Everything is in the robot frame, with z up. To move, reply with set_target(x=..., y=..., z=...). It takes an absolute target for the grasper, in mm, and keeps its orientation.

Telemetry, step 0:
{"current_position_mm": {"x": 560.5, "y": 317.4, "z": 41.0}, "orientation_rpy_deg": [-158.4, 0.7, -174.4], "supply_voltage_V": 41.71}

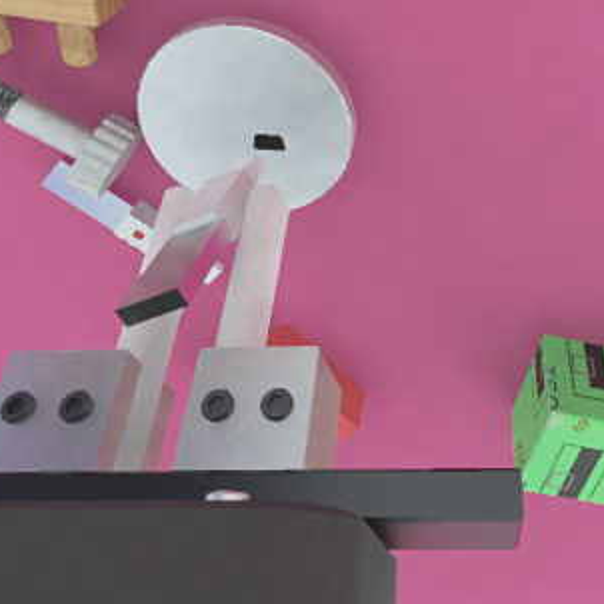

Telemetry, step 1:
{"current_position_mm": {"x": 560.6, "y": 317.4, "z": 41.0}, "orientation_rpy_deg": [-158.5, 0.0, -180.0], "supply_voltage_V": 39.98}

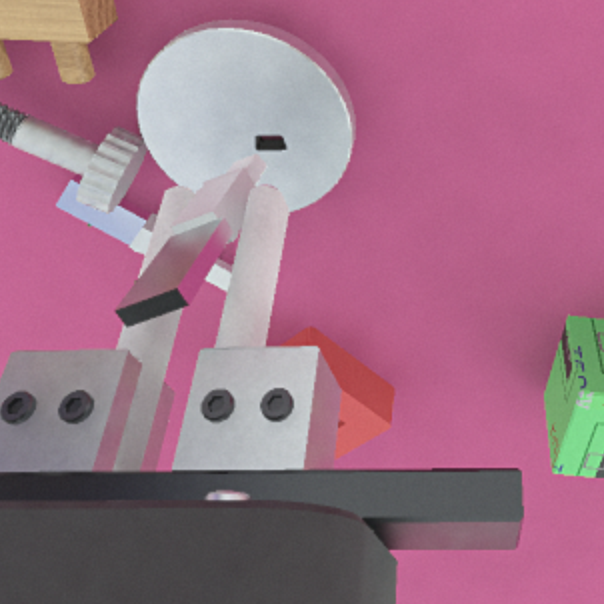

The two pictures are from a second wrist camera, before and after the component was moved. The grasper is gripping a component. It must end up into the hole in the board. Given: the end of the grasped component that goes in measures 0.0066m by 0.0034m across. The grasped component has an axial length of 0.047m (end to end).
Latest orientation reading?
[-158.5, 0.0, -180.0]

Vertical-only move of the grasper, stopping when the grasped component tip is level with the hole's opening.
set_target(x=560.6, y=317.4, z=24.2)

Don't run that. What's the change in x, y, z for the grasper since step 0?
{"x": 0.1, "y": 0.0, "z": 0.0}
